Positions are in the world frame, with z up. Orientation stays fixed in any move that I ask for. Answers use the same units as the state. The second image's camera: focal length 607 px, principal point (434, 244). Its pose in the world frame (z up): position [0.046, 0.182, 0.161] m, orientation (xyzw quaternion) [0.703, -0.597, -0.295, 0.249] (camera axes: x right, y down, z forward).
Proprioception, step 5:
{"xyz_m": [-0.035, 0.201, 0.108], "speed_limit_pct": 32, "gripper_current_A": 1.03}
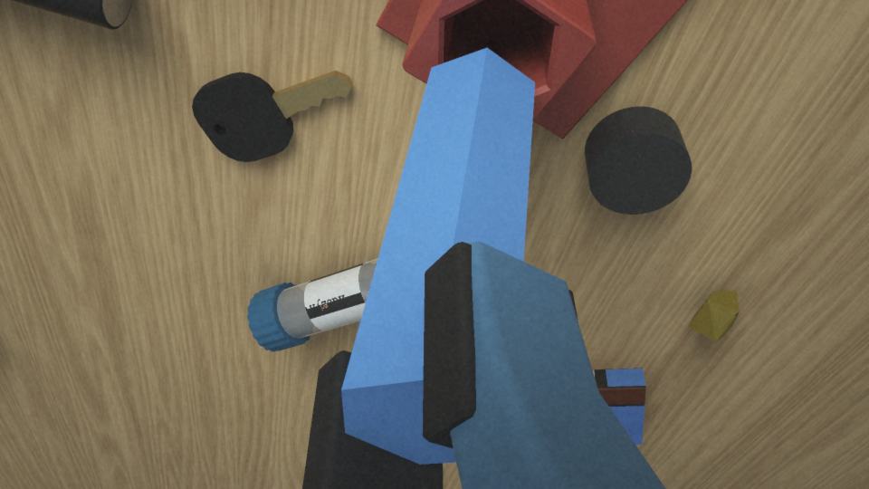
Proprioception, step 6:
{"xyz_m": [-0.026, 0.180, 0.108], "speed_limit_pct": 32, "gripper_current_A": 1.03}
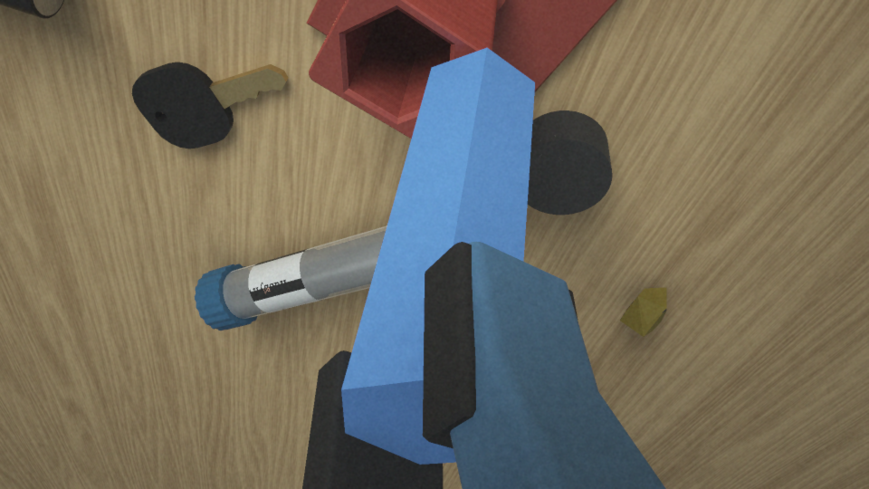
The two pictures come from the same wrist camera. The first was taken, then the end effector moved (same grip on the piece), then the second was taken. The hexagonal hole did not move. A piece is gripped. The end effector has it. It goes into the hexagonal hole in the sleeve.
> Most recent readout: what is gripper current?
1.03 A

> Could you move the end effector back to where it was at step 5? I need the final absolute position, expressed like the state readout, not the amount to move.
[-0.035, 0.201, 0.108]
